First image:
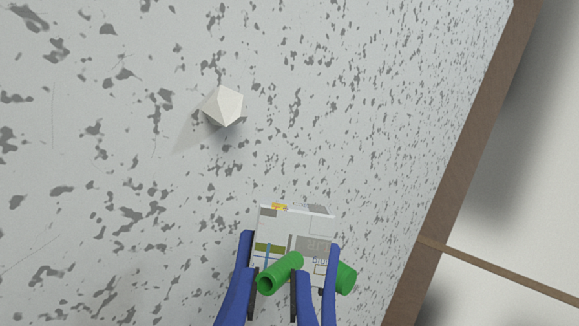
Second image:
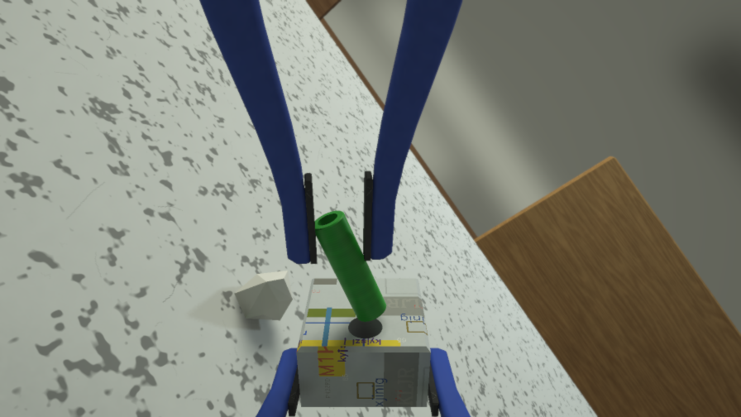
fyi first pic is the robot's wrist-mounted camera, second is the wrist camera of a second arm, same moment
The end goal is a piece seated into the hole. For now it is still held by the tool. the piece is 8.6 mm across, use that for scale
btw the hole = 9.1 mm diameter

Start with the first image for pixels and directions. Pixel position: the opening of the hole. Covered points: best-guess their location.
[289, 265]

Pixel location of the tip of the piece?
[294, 260]

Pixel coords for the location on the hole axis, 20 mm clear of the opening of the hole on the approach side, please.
[289, 284]

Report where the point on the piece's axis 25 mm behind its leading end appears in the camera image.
[270, 279]

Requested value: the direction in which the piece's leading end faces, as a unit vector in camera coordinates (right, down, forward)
[0.36, -0.02, 0.93]

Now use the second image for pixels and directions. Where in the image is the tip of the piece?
[371, 310]

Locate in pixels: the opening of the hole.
[365, 327]

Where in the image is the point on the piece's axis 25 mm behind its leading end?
[334, 234]

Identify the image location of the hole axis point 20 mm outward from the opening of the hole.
[364, 262]

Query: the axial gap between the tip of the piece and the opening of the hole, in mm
2.9 mm

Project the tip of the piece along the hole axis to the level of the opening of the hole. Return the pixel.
[371, 318]

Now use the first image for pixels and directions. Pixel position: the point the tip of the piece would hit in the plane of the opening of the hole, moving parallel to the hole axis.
[294, 258]

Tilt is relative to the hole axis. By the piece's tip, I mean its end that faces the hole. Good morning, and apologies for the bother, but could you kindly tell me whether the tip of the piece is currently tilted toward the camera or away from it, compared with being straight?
Away

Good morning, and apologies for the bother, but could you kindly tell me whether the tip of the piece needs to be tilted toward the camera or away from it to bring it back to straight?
Toward

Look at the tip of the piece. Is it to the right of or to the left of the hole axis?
right

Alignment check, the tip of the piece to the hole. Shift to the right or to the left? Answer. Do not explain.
left

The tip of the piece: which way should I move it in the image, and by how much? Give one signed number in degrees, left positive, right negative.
21°

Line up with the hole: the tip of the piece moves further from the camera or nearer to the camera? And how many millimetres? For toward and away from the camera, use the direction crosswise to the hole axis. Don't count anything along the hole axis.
further, 3.0 mm
